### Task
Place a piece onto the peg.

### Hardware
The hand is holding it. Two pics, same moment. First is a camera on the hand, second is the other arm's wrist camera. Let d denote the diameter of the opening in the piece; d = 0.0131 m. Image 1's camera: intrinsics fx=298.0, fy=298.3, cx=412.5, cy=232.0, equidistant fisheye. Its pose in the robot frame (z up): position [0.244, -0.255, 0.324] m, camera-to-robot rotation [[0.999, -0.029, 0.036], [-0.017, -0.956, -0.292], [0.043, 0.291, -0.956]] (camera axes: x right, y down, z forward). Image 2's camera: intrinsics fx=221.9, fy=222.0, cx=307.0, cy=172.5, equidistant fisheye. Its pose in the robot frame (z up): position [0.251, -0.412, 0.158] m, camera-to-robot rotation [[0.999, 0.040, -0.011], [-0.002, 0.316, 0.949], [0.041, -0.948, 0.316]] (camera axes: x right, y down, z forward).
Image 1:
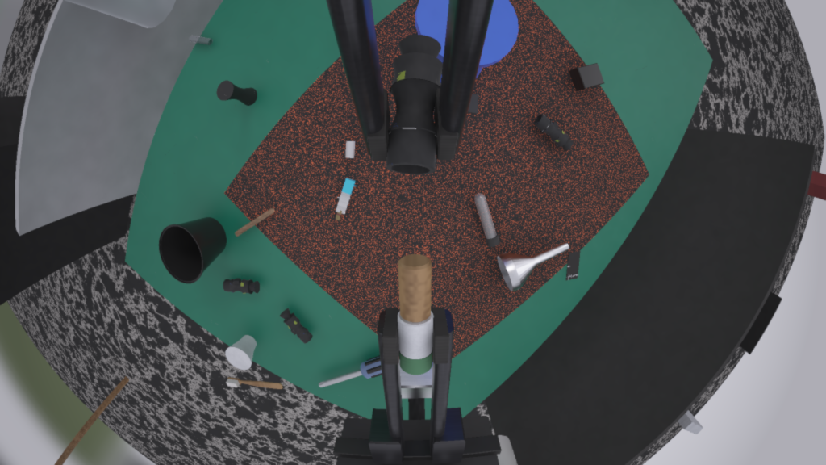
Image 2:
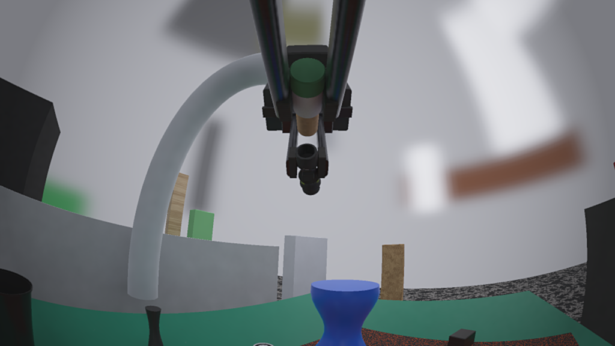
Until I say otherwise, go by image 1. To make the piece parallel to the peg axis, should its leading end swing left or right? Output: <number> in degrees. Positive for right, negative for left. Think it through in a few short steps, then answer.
Leading end at (410, 169)
30 mm back along its center line: (416, 90)
If it were straight, that would be at (408, 80)
The difference has a component of 7.6 px right
At about 2.93 px/mm, that's 7.6 / 2.93 = 2.6 mm
Its rear end leans asin(2.6 / 30) = 5° that way, so its leading end points left
Answer: +5

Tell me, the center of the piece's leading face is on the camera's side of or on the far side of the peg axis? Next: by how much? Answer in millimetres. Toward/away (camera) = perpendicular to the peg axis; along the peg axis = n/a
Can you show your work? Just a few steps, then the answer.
Image 1: leading end at (410, 169), peg at (414, 260)
Image 2: leading end at (306, 151), peg at (307, 128)
Let g be the gap along the axis, d the offset away from image 1's camera, and s the offset to the right in image 1
s ≈ -1.0 mm
In image 1 it looks 30.1 mm out along the axis: 0.9 g + 0.43 d = 30.1
In image 2 it looks 16.7 mm out along the axis: 0.46 g + 0.89 d = 16.7
Solving: g = 32.5 mm, d = 2.0 mm
Answer: 2.0 mm to the far side

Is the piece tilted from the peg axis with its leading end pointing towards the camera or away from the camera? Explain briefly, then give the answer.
If it were straight, the piece would be seen about 82° from end-on
It's seen about 103° from end-on
Its rear end leans 103 - 82 = 21° away from the camera, so its leading end points towards the camera
Answer: towards
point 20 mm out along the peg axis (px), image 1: (413, 206)
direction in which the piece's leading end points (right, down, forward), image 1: [-0.07, 1.00, -0.02]
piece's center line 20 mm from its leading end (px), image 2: (308, 167)
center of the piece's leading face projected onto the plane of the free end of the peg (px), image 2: (305, 131)
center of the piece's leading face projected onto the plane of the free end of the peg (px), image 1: (411, 257)

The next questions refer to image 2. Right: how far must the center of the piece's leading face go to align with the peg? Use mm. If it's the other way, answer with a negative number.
+1.0

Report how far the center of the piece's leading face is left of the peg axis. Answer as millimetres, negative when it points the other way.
+1.0

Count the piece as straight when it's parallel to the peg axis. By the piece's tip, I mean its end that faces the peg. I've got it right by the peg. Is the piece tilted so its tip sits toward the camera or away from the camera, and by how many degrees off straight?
Tip away from the camera, 21°
